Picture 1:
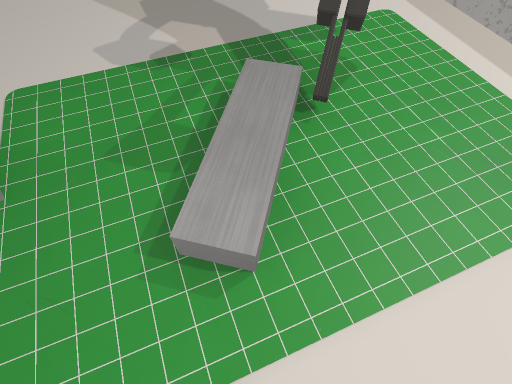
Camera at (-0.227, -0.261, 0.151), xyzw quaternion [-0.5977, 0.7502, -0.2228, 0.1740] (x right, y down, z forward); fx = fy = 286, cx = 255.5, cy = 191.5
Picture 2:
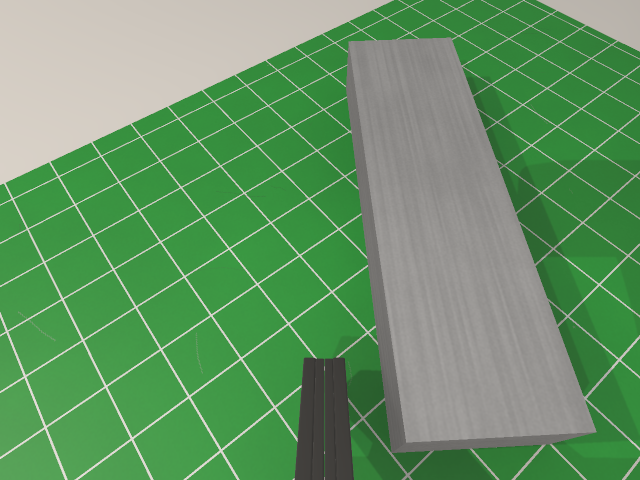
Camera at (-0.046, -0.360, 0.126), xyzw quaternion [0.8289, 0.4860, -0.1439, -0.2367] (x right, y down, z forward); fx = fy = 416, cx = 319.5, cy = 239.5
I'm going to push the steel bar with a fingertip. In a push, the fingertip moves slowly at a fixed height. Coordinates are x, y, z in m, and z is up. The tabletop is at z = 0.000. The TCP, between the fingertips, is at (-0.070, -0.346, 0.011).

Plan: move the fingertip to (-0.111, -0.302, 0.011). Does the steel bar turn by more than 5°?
No
